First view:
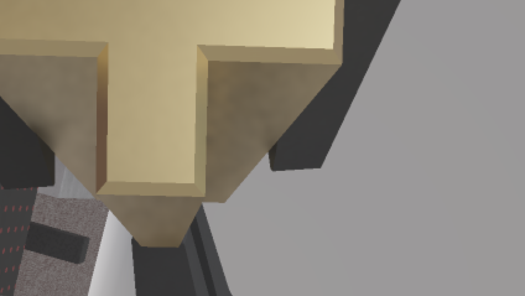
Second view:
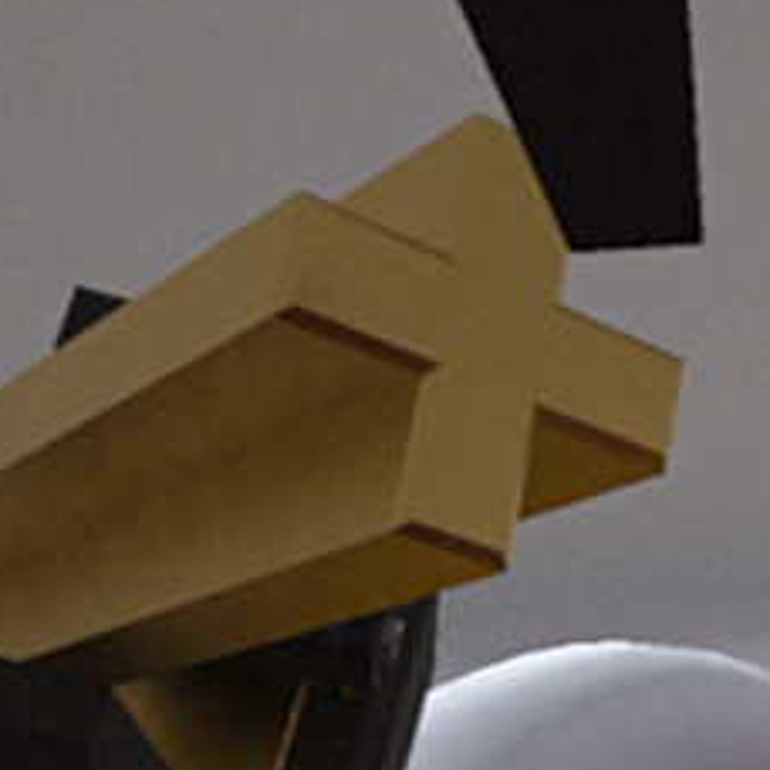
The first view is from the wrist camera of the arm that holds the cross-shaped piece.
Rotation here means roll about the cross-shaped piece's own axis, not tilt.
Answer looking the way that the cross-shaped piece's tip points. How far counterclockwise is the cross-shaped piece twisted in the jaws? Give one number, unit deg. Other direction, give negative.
-5
